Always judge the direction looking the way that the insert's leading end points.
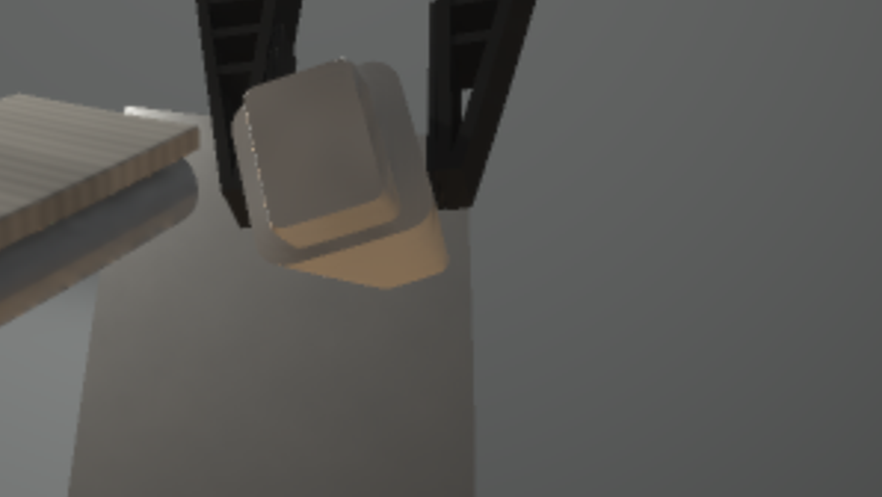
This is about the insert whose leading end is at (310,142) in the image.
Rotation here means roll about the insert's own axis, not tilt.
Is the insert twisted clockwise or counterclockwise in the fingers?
clockwise
